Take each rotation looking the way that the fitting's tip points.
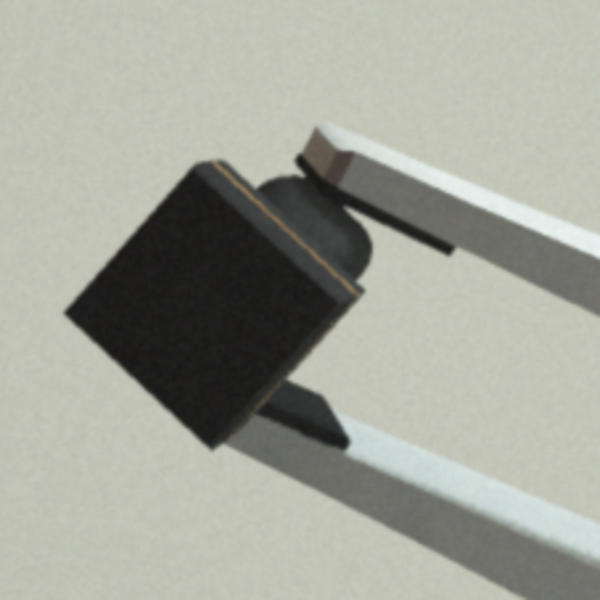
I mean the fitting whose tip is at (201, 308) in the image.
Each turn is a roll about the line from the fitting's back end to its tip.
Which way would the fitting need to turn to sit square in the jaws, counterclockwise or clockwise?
Clockwise

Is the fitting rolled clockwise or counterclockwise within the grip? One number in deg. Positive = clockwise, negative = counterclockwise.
-14
